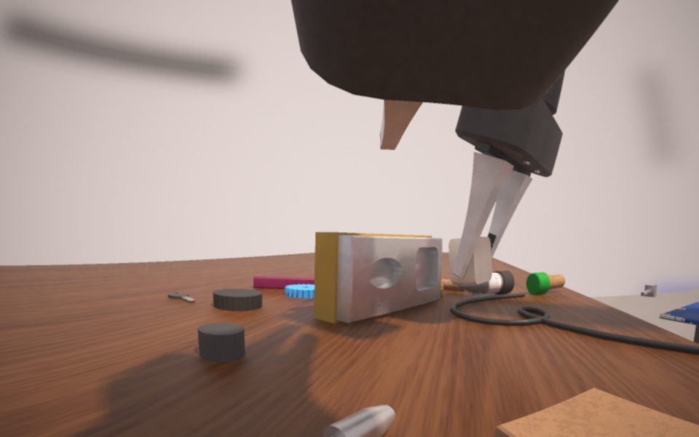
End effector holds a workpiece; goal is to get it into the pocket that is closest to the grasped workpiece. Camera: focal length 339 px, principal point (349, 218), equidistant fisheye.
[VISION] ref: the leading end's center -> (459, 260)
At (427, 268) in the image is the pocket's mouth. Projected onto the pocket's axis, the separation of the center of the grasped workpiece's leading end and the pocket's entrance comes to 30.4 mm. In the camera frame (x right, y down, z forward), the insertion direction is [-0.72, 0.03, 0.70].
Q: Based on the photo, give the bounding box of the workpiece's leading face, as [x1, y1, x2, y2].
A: [448, 238, 469, 285]
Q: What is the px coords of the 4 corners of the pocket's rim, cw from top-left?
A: (416, 247), (438, 246), (437, 287), (415, 291)
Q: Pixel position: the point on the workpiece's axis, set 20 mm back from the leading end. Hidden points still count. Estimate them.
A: (482, 259)
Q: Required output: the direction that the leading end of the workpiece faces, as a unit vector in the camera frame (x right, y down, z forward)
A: [-0.70, 0.11, 0.70]
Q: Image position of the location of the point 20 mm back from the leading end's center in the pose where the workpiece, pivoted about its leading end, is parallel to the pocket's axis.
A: (482, 261)
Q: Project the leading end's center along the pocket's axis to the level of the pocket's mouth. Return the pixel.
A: (427, 259)
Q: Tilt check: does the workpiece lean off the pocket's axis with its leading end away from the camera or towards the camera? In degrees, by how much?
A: away, 2°
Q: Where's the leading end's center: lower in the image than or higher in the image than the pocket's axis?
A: higher
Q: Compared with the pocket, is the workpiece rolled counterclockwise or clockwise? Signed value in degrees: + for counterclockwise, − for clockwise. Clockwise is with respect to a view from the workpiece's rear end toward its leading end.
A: 1
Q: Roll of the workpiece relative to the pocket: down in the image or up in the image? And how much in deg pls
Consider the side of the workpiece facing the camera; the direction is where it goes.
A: down, 1°
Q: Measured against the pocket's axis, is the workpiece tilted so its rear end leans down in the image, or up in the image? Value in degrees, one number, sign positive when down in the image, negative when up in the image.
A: -5
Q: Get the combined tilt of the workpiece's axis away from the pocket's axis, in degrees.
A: 5°
